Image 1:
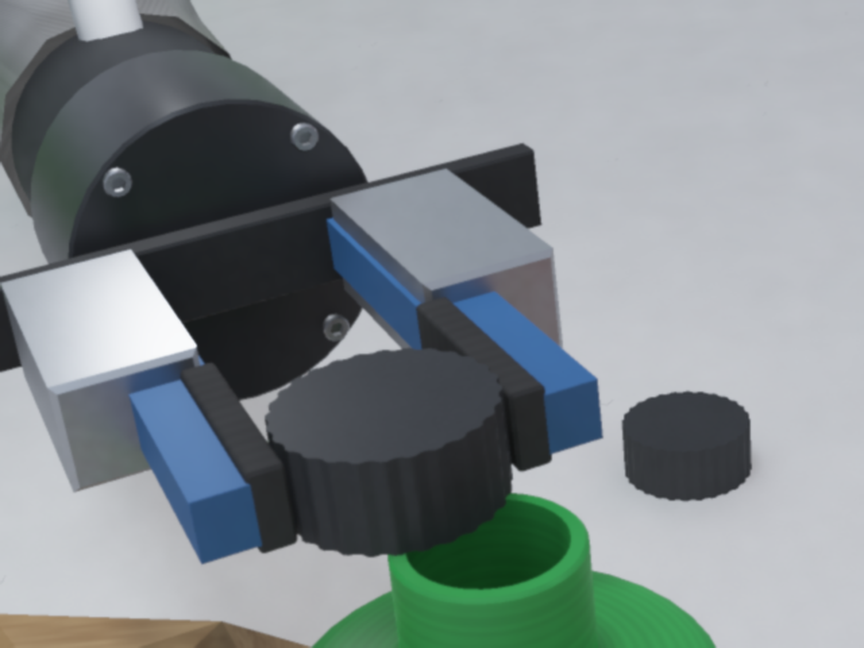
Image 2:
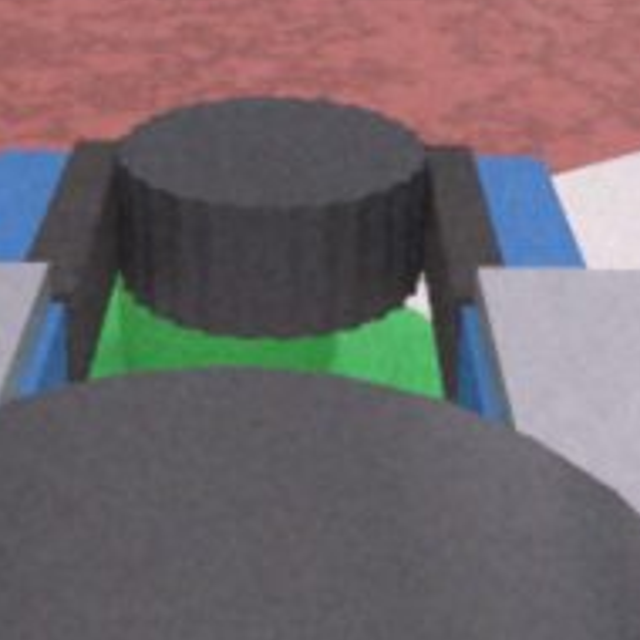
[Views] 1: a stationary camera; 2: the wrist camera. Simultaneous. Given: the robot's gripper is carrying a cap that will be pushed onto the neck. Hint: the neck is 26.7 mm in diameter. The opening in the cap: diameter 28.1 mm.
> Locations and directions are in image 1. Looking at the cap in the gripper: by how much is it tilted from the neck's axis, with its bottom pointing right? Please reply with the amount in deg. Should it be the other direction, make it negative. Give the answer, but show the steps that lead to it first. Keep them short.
Bottom at (397, 491)
10 mm back along its center line: (387, 429)
If it were straight, that would be at (388, 428)
The difference has a component of 1.6 px left
At about 7.33 px/mm, that's 1.6 / 7.33 = 0.2 mm
Its tail end leans asin(0.2 / 10) = 1° that way, so its bottom points right
Answer: 1
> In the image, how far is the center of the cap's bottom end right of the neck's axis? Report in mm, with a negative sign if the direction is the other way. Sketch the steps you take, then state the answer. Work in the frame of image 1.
Bottom at (397, 491), neck at (487, 542)
Gap along the axis ≈ 0.5 mm
Pushed straight on, it lands at (397, 495)
Its miss has a component of 84.2 px left
Scale that way ≈ 7.4 px/mm
Offset = 84.2 / 7.4 = 11.4 mm
Answer: -11.4
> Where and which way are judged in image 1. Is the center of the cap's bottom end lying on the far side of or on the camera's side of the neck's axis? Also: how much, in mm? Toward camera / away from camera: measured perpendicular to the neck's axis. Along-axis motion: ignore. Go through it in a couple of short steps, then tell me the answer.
Image 1: bottom at (397, 491), neck at (487, 542)
Image 2: bottom at (272, 269), neck at (225, 208)
Let g be the gap along the axis, d the offset away from image 1's camera, and s the offset to the right in image 1
s ≈ -11.4 mm
In image 1 it looks 8.2 mm out along the axis: 0.85 g + 0.53 d + 0.02 s = 8.2
In image 2 it looks -6.7 mm out along the axis: 0.92 g - 0.37 d + 0.15 s = -6.7
Solving: g = 0.6 mm, d = 15.0 mm
Answer: far side, 15.0 mm
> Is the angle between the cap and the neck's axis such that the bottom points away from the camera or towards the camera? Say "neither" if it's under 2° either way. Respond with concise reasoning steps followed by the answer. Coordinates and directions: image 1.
Bottom at (397, 491)
10 mm back along its center line: (387, 429)
If it were straight, that would be at (388, 428)
The difference has a component of 0.3 px towards the camera
At about 3.44 px/mm, that's 0.3 / 3.44 = 0.1 mm
Its tail end leans asin(0.1 / 10) = 1° that way, so its bottom points away from the camera
Answer: neither
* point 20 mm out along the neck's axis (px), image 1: (473, 407)
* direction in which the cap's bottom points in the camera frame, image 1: [0.12, 0.90, 0.42]
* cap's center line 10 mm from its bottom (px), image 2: (273, 183)
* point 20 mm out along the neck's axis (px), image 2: (220, 47)
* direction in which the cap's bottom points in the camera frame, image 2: [-0.03, 0.94, 0.35]
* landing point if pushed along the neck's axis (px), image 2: (272, 273)
